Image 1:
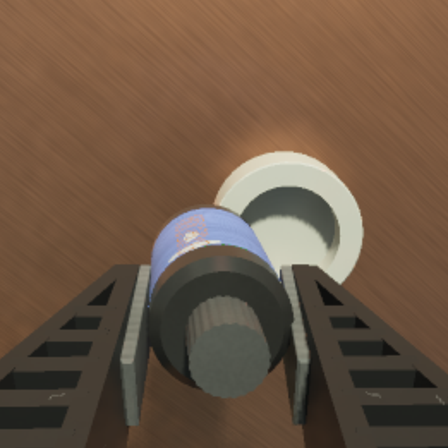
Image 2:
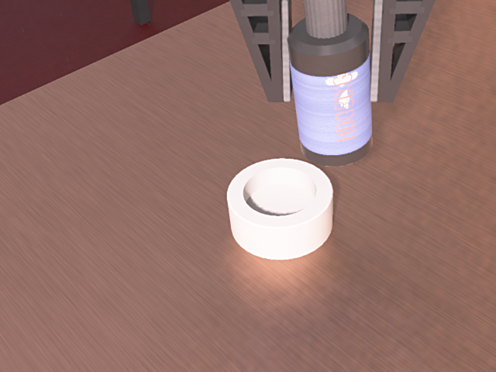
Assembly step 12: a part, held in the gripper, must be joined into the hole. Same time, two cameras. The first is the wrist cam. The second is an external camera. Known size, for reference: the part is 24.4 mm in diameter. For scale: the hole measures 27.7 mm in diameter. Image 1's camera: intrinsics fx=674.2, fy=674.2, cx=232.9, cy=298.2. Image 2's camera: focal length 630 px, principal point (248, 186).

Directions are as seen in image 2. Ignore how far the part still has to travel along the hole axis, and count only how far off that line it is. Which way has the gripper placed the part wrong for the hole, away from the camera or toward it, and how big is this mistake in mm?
Toward the camera, 4 mm.
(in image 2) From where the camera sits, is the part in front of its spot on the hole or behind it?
in front
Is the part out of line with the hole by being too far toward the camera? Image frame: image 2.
Yes
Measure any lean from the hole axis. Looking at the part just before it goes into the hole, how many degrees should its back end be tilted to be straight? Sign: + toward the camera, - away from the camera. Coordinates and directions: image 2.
-2°
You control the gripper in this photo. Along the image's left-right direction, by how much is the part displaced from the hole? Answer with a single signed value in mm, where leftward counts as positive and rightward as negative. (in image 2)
-21 mm
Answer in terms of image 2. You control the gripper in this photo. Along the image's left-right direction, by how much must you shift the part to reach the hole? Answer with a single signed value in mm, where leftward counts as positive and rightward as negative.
+21 mm
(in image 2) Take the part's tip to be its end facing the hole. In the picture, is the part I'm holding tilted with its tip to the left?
No
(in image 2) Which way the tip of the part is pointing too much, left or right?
It points too much to the right.
